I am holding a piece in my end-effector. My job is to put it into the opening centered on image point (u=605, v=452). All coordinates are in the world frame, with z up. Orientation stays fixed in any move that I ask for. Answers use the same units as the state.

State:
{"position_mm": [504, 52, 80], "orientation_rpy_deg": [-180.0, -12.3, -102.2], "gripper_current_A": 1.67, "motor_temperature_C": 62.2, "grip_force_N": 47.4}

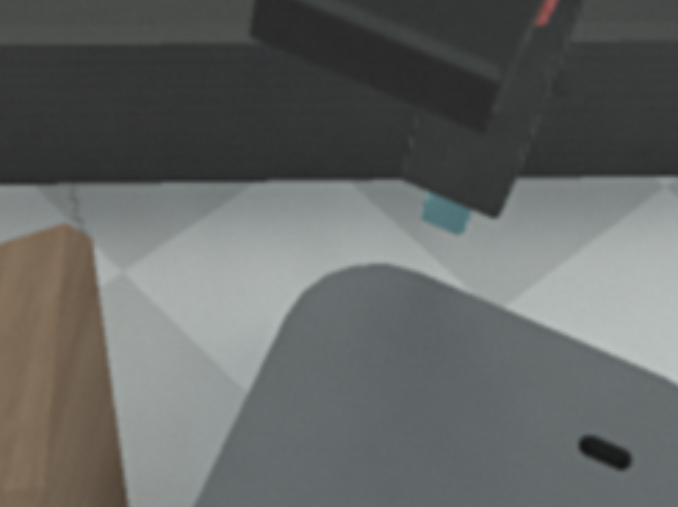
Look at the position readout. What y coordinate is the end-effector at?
52 mm
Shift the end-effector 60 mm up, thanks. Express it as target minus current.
[0, 0, 60]
